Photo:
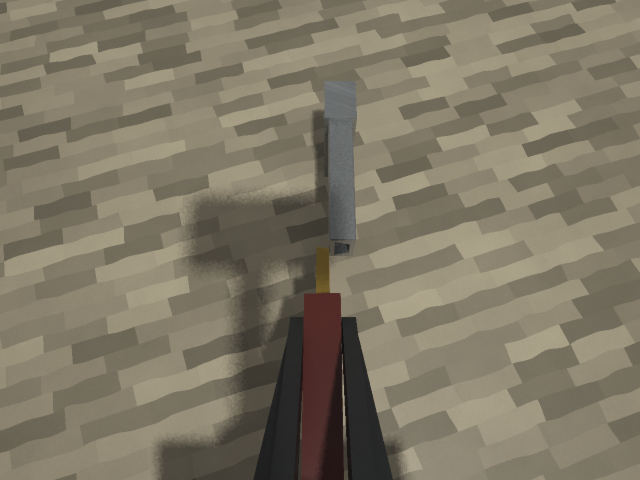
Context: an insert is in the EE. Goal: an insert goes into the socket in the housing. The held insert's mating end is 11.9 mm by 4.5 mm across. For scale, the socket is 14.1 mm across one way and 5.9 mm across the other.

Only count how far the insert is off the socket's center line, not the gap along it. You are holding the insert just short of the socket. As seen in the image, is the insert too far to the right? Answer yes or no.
No

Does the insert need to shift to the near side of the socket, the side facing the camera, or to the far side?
far

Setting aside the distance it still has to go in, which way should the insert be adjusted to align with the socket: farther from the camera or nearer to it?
Farther

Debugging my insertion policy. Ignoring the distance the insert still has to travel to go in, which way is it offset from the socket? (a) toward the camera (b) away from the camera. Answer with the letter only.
a
